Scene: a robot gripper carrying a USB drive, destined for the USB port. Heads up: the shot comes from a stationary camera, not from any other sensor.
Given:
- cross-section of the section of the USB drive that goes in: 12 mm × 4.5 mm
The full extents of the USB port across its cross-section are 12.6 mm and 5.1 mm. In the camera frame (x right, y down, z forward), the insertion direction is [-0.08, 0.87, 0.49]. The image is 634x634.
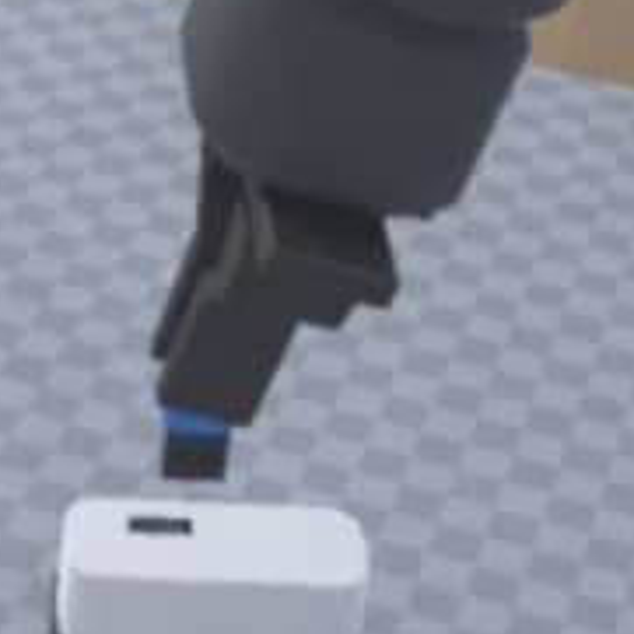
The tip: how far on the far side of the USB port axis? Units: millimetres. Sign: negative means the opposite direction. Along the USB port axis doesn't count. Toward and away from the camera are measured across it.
-6.6

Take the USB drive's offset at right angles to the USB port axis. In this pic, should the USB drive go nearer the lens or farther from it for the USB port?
Farther

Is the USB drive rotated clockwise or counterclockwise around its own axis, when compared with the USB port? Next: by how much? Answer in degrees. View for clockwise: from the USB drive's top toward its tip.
0°

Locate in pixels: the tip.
(192, 475)

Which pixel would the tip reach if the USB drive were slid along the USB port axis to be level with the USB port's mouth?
(182, 550)

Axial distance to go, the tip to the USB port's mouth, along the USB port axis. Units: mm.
17.9 mm

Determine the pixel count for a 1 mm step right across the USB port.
5.2

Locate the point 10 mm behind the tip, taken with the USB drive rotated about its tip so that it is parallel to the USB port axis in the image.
(197, 431)

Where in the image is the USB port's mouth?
(160, 525)

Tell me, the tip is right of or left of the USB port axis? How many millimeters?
right, 4.9 mm

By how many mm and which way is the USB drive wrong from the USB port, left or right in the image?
4.9 mm right

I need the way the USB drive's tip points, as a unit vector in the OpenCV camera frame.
[-0.08, 0.89, 0.45]

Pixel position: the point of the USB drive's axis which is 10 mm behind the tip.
(197, 430)
